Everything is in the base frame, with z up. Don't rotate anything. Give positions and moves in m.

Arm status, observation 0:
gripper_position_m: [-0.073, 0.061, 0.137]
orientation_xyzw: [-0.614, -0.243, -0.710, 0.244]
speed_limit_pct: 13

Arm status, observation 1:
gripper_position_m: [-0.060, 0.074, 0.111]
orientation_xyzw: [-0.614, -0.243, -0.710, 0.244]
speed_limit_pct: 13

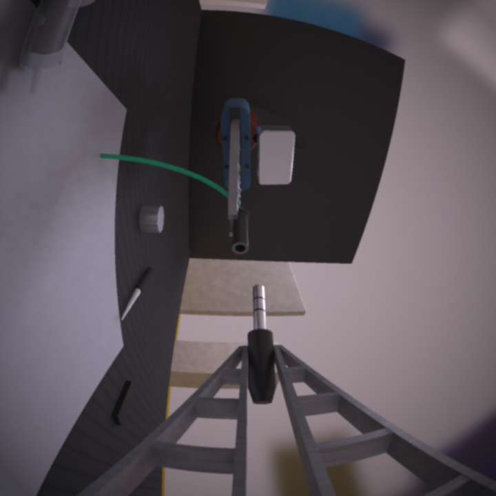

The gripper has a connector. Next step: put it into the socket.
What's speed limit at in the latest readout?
13%

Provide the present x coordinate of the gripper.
-0.060 m

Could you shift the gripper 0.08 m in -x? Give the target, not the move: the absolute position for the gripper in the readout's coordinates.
[-0.140, 0.074, 0.111]
